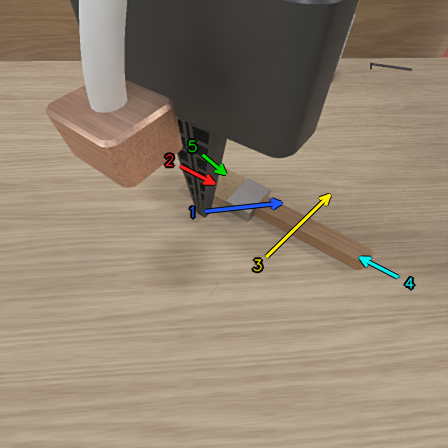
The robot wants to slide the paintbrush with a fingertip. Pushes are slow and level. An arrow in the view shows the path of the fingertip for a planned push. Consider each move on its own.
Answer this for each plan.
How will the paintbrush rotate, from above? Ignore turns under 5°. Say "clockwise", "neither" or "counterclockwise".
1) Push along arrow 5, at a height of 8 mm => neither
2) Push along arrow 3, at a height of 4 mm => counterclockwise
